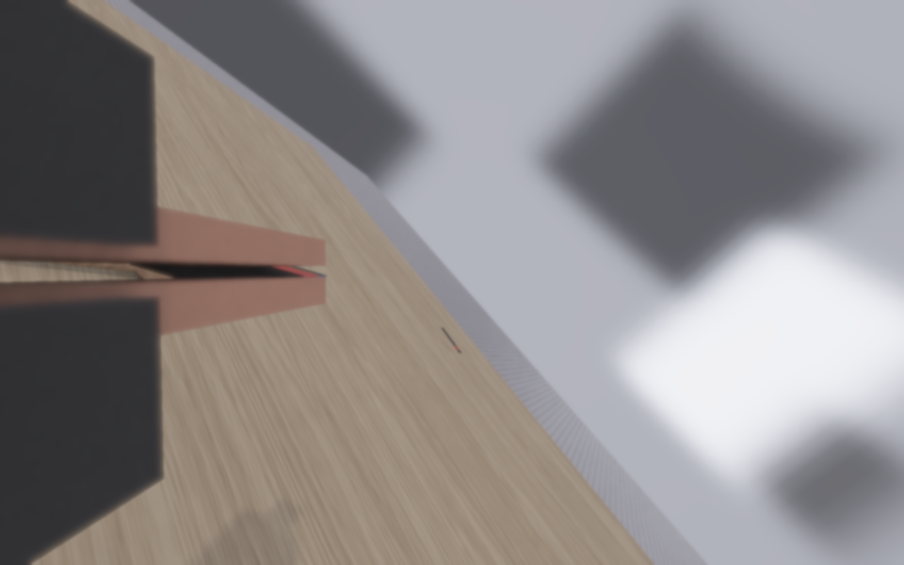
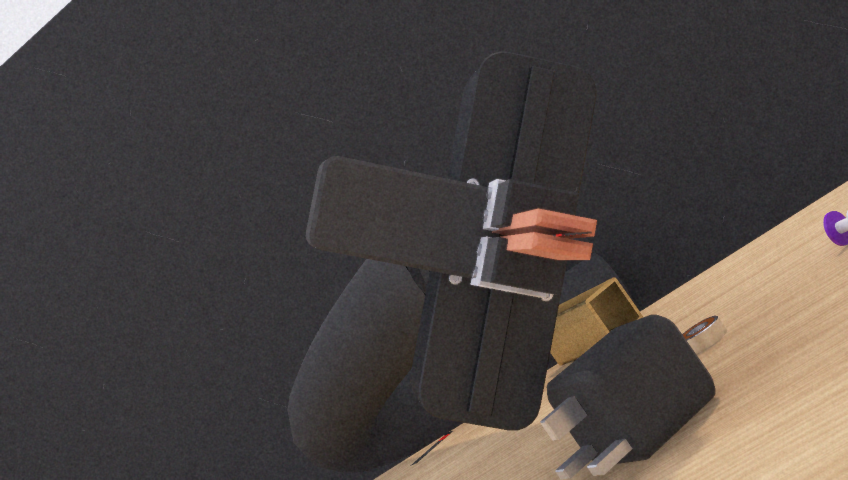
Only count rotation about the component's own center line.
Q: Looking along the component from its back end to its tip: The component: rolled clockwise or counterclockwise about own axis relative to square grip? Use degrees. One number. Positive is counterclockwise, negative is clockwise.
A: -15.4

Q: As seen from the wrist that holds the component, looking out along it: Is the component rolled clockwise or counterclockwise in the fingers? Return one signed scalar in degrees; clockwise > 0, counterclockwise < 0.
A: 15.4

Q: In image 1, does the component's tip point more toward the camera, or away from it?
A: away

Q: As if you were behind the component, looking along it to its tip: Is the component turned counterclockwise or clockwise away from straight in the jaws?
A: clockwise

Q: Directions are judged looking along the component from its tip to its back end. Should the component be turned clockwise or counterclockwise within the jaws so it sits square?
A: clockwise
